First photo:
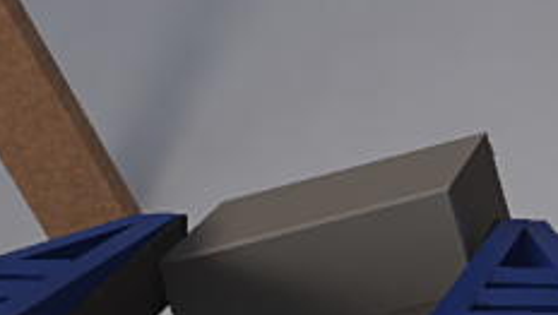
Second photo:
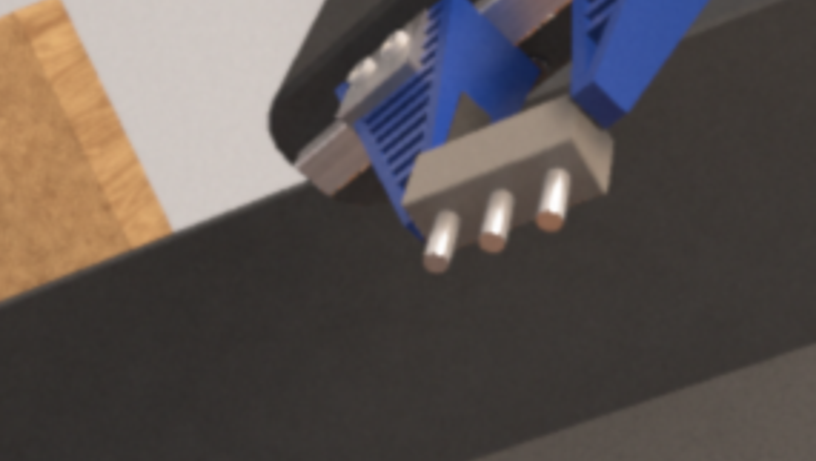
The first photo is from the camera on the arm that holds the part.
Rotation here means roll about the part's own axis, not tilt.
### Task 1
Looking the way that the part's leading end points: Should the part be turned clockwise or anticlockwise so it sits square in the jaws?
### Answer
Clockwise
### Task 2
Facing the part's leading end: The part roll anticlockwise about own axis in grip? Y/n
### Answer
No
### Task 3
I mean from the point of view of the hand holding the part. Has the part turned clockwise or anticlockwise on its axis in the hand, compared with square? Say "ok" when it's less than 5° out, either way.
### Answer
Anticlockwise
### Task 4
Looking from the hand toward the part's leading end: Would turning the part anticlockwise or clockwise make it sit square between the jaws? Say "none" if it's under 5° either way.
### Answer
Clockwise
